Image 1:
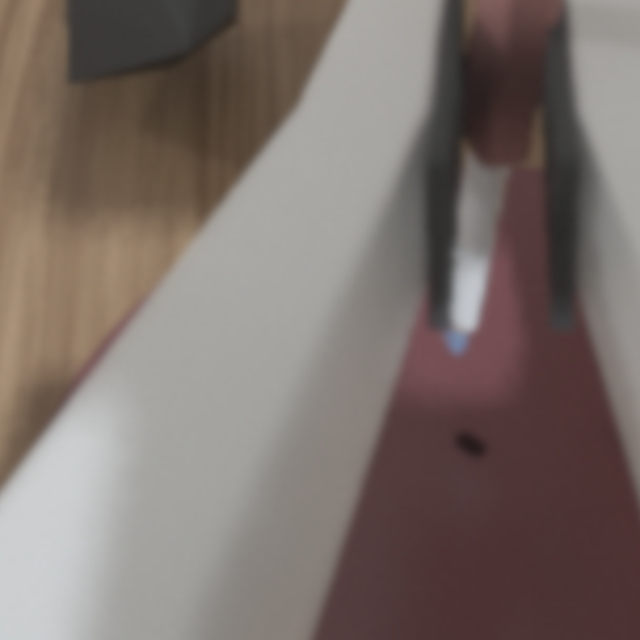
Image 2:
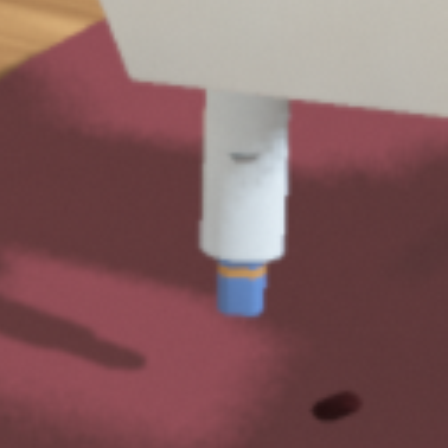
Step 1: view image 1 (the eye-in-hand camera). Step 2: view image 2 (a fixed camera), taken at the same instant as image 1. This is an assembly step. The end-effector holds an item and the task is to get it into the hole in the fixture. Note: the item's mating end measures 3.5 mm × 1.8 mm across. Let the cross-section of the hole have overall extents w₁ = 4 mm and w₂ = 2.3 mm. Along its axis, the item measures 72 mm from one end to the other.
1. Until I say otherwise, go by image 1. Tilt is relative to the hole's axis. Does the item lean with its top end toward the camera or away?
away
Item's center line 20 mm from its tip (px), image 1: (477, 215)
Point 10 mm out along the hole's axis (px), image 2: (341, 318)
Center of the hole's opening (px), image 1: (470, 444)
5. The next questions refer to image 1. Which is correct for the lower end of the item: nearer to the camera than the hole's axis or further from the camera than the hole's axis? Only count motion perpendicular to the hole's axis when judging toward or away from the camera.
Further
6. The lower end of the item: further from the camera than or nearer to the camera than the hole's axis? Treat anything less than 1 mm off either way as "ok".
Further
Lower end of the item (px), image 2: (239, 307)
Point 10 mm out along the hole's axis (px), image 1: (469, 394)
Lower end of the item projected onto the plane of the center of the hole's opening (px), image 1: (456, 387)
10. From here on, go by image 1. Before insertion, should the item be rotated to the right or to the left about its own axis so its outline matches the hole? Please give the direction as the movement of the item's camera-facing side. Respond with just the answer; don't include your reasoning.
Right
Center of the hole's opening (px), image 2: (336, 406)
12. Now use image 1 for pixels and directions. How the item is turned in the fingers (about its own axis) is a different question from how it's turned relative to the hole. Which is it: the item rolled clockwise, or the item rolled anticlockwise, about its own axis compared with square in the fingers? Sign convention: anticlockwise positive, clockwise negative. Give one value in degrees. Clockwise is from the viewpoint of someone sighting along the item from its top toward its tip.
+21
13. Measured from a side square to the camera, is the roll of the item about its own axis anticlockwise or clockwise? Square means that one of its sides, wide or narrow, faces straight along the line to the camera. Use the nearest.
Anticlockwise
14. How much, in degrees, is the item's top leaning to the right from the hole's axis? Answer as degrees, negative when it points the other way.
+8
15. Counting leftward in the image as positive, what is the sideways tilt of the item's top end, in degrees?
-8°
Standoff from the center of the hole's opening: 9.2 mm
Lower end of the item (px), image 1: (454, 340)
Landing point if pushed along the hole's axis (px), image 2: (237, 389)
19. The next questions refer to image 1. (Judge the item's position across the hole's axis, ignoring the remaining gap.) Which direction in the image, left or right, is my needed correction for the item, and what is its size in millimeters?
Right, 1.4 mm
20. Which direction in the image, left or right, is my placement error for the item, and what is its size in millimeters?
Left, 1.4 mm
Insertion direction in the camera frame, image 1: [0.00, 0.74, 0.68]
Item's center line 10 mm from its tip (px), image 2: (243, 203)
